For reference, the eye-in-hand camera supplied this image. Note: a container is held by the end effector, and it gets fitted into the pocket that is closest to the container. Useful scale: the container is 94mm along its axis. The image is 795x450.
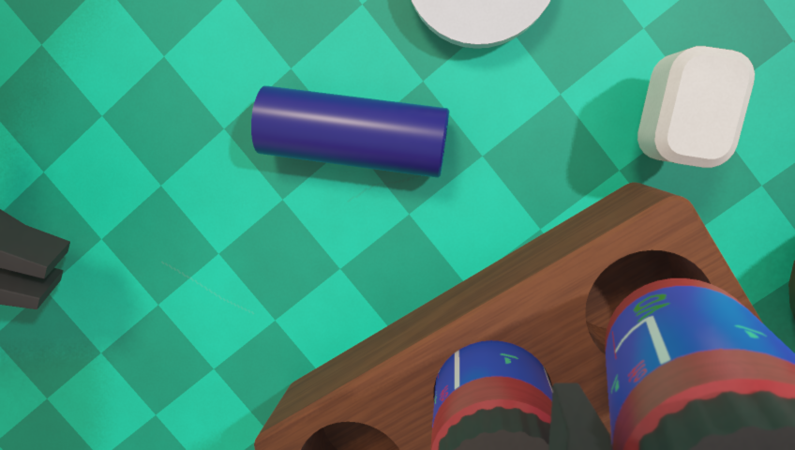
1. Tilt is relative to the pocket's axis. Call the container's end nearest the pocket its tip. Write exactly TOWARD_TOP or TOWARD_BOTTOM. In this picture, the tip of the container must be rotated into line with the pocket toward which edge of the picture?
TOWARD_TOP
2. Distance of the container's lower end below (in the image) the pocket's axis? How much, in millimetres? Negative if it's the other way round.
2
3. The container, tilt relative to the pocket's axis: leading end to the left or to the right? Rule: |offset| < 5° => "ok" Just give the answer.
Right
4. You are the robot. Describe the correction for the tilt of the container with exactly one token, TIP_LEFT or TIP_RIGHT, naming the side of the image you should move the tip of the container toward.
TIP_LEFT
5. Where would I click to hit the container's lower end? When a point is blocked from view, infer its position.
(679, 346)
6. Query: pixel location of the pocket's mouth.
(650, 311)
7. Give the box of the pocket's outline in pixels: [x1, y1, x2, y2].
[585, 250, 716, 370]
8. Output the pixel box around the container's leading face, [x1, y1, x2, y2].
[612, 284, 751, 406]
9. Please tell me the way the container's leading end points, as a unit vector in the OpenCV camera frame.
[0.32, -0.10, 0.94]
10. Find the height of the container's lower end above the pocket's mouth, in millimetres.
25 mm
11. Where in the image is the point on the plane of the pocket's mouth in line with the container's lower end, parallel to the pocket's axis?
(649, 316)
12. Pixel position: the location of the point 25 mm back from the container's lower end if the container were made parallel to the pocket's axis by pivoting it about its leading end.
(718, 385)
